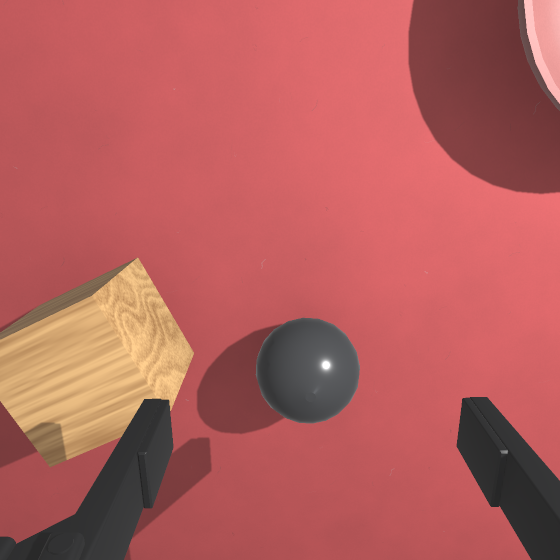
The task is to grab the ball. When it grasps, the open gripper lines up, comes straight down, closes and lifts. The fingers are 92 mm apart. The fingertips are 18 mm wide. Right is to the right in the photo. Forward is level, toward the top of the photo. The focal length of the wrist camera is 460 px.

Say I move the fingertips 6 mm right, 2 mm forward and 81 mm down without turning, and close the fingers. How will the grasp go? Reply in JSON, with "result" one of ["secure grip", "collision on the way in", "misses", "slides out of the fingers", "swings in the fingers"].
{"result": "slides out of the fingers"}
